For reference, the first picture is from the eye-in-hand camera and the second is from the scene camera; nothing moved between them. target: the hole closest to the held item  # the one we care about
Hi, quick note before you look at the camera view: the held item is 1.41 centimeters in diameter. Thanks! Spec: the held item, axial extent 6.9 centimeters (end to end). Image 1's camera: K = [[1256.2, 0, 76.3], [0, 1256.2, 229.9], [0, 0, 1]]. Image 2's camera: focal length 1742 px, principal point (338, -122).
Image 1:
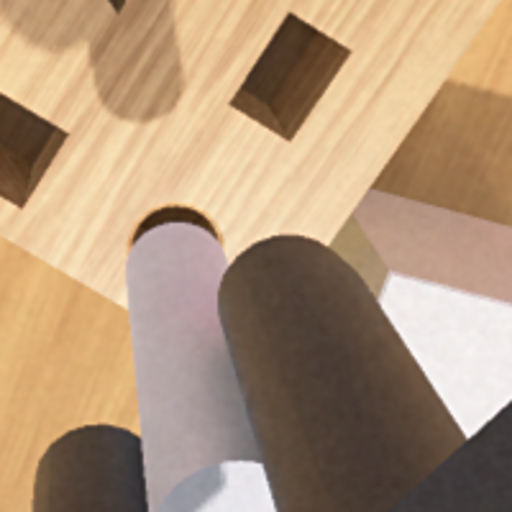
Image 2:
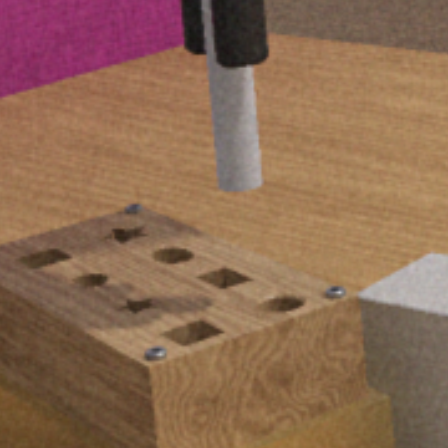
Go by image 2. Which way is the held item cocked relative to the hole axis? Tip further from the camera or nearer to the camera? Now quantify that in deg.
nearer, 1 deg
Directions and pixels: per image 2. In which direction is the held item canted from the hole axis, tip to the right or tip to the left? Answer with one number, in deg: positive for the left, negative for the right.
0
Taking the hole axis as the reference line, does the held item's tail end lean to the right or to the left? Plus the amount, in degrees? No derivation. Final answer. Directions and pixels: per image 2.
0 deg
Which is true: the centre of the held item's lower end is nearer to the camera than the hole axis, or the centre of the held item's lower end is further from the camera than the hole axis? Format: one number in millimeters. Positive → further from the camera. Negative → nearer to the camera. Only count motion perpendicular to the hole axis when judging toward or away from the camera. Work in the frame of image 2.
2.5
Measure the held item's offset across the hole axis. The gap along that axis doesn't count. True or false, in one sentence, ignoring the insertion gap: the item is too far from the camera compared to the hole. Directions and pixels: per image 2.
True, it is too far from the camera.
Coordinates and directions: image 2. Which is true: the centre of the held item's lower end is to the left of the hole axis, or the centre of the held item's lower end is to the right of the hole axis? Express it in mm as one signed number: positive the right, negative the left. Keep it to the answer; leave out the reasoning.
-9.2
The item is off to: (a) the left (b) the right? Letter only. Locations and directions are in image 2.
a
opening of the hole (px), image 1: (175, 249)
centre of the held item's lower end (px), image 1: (176, 272)
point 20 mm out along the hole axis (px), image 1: (181, 289)
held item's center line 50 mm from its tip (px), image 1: (213, 435)
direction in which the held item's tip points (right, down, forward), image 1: [0.00, -0.29, 0.96]
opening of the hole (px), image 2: (280, 303)
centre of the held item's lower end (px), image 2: (240, 185)
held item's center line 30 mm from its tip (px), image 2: (232, 93)
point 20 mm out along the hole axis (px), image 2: (274, 242)
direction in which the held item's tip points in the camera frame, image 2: [0.08, 0.99, 0.10]
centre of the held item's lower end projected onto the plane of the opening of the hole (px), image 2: (251, 303)
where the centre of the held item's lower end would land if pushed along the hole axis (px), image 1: (165, 195)
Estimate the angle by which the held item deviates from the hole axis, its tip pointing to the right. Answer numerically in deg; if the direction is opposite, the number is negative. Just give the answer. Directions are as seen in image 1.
-1
